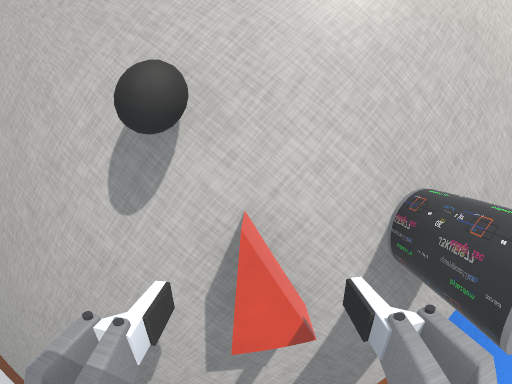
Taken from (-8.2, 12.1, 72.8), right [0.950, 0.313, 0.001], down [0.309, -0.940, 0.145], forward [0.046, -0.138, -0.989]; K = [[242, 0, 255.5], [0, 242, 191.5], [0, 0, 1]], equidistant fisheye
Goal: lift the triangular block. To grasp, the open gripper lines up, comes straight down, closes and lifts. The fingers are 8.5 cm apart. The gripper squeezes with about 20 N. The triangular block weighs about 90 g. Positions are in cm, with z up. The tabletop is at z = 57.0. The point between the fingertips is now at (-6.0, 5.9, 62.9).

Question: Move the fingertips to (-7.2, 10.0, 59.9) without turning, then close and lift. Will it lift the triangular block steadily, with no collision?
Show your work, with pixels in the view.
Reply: Open fingertips: (185, 200) and (337, 197)
Their height above the table: 2.9 cm
Way in: clear.
Between the pads: nothing. They close 0.4 cm to the side of it.
Answer: No.
